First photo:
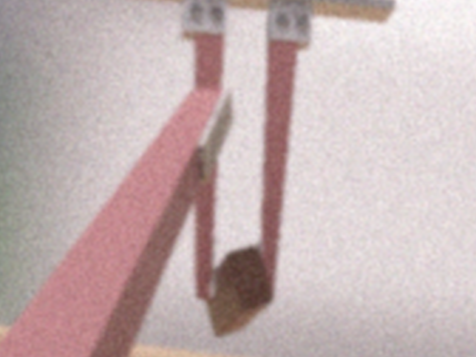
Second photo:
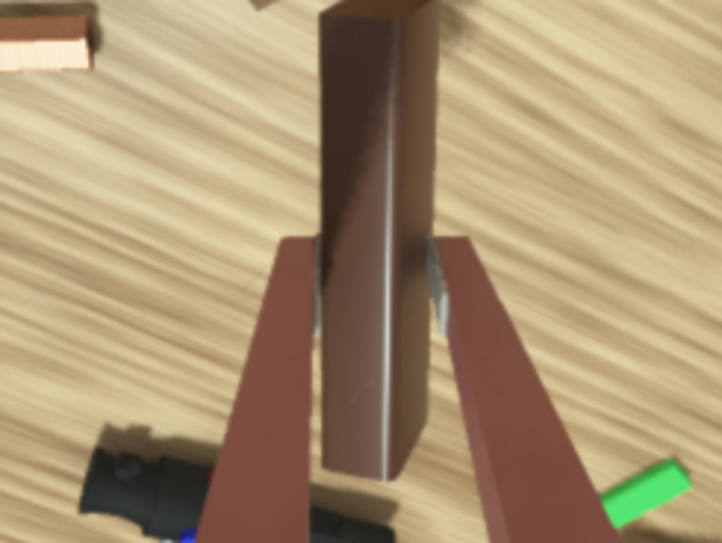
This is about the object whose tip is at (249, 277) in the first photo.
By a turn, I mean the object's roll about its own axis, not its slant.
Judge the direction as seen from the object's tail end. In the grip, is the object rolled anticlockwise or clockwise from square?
Clockwise
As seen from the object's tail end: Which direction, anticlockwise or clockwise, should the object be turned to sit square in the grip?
Anticlockwise
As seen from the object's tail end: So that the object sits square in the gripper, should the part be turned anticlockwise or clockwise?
Anticlockwise
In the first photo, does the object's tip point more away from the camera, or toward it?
Toward
